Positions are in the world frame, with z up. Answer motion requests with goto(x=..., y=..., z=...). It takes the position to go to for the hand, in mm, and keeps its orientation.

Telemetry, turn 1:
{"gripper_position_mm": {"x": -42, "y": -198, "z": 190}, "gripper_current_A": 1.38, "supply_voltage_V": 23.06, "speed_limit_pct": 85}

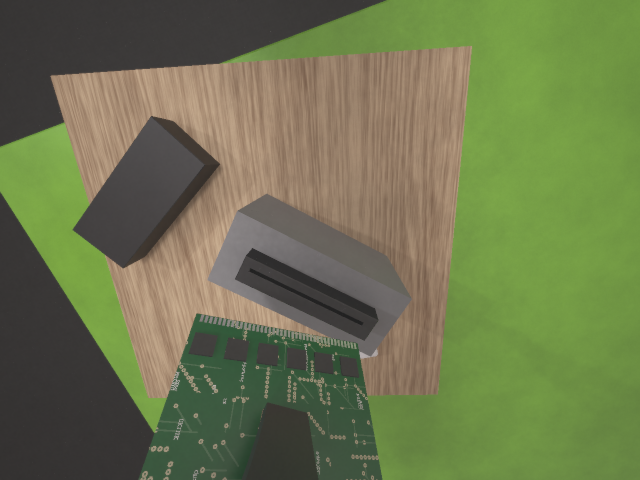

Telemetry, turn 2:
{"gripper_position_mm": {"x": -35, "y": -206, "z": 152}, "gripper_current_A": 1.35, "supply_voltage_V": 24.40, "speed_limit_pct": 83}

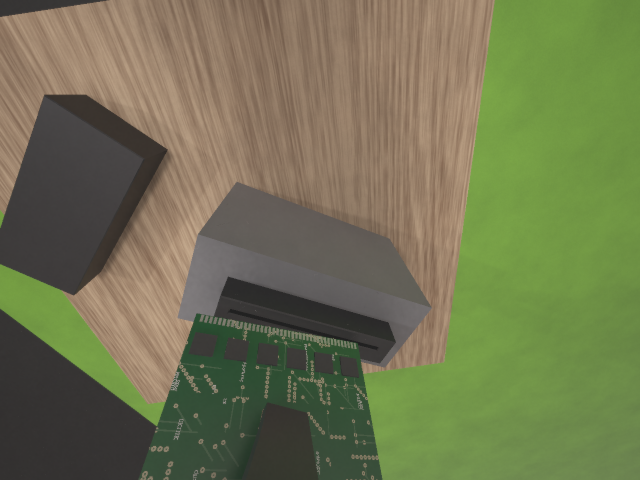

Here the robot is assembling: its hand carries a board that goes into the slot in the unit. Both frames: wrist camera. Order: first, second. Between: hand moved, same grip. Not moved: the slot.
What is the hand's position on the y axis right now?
-206
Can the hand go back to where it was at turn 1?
goto(x=-42, y=-198, z=190)
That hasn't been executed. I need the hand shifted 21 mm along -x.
goto(x=-56, y=-206, z=152)
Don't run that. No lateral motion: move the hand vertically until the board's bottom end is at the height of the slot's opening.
goto(x=-35, y=-206, z=147)
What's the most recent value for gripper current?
1.35 A
